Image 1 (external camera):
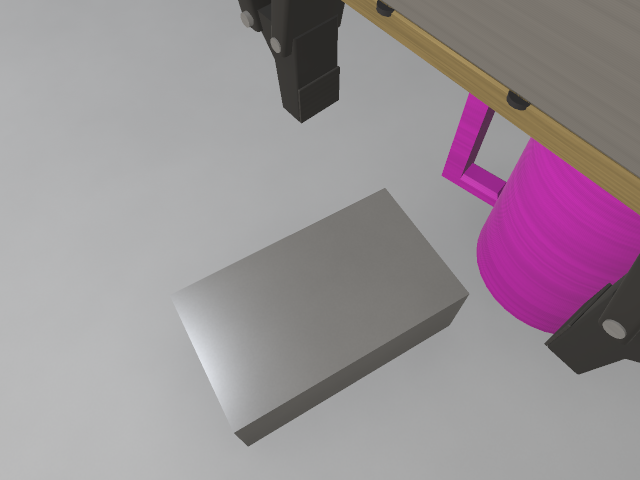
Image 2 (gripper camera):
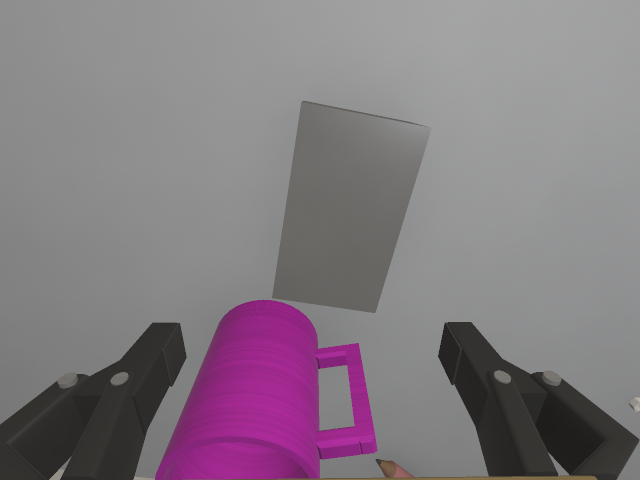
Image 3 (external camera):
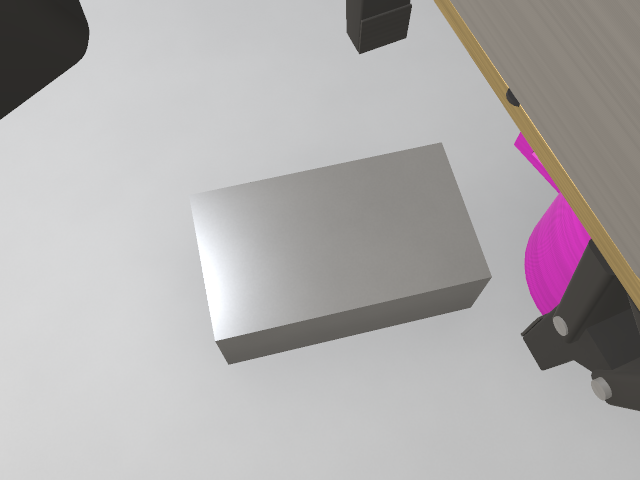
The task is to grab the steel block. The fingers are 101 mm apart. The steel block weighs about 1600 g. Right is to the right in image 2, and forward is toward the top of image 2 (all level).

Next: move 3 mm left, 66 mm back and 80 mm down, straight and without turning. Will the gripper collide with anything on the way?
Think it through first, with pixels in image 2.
Path of the gripper's tip: (313, 339) to (310, 336)
Height above the table: 83 mm to 2 mm
After 49 mm, a finger hits the mug at (188, 445).
Answer: Yes

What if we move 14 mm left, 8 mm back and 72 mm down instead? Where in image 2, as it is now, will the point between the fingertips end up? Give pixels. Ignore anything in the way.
(291, 270)

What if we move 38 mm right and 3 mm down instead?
(406, 333)
